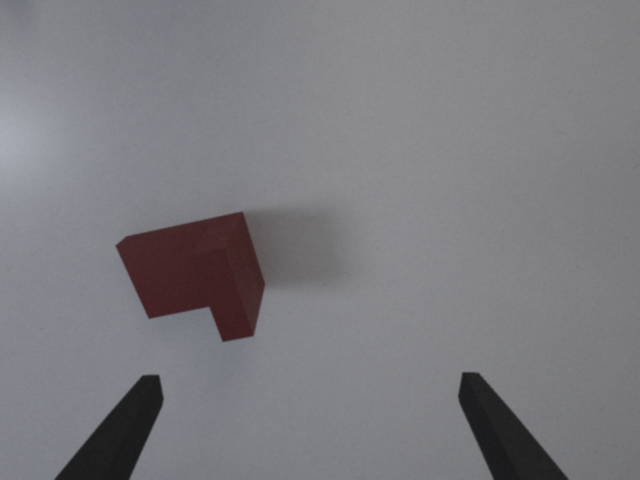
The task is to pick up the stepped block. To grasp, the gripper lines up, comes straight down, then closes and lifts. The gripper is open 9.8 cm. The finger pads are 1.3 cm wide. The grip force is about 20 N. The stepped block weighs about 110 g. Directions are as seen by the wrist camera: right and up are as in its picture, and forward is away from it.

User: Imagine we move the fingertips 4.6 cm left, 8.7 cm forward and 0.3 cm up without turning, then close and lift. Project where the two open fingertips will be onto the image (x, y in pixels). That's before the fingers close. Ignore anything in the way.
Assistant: [142, 322] and [320, 321]

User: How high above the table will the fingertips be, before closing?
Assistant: 6.2 cm

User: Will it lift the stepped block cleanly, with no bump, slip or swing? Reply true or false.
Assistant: false

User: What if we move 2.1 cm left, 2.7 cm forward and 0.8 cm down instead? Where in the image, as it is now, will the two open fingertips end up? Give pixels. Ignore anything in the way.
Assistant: [135, 380] and [382, 378]

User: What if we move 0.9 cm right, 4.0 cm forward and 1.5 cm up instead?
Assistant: [219, 316] and [447, 315]
